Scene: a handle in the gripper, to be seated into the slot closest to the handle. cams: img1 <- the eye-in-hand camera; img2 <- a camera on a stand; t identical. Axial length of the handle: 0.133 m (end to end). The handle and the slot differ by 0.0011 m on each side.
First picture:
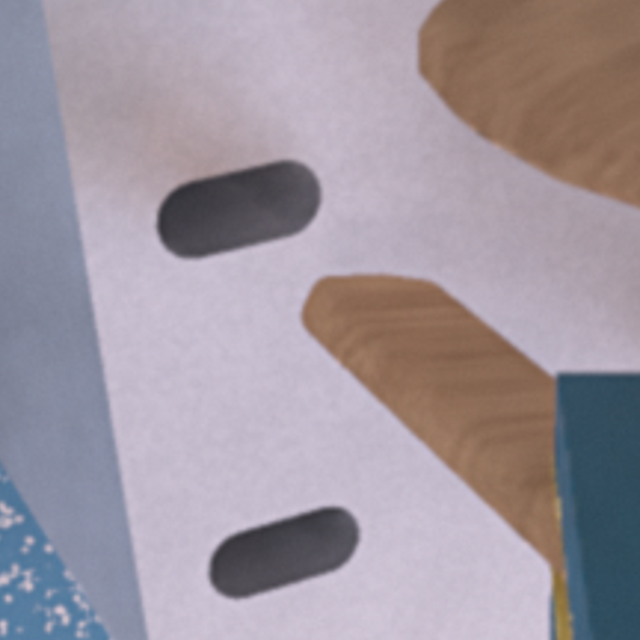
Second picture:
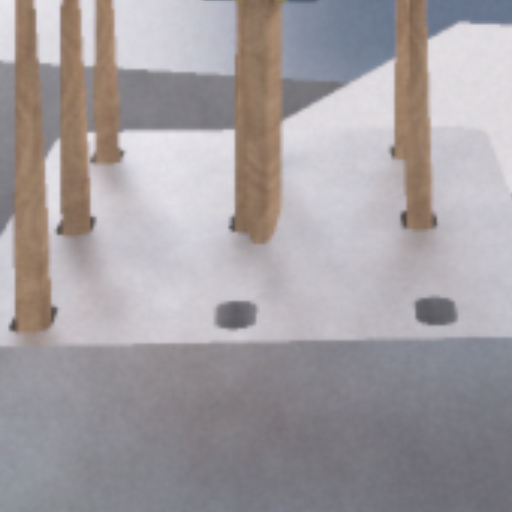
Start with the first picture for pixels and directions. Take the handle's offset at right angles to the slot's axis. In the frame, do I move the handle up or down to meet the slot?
up
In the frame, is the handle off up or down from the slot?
down
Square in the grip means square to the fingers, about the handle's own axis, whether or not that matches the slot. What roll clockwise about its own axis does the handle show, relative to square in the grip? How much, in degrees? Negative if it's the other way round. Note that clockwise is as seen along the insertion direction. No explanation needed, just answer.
6.5
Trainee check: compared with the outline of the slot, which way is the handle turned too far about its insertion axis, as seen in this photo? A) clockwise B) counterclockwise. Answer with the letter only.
A
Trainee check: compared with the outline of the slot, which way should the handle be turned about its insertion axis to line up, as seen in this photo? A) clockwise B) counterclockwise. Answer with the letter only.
B
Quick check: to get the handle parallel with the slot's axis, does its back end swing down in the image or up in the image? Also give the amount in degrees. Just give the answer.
up, 0.7 deg
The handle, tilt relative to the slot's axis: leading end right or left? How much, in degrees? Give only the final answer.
left, 0.1 deg
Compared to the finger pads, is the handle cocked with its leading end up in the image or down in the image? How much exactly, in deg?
0.0 deg
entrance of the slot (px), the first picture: [240, 209]
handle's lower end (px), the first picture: [353, 290]
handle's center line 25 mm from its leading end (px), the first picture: [500, 419]
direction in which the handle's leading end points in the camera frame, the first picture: [-0.42, -0.37, 0.83]
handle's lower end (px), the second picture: [262, 237]
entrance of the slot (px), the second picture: [235, 314]
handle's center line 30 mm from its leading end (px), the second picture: [262, 48]
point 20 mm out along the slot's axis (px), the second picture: [233, 188]
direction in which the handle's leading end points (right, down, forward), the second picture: [-0.01, 0.99, 0.11]
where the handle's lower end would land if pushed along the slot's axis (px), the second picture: [263, 304]
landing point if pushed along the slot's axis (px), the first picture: [300, 246]
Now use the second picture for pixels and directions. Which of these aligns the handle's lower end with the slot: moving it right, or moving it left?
left
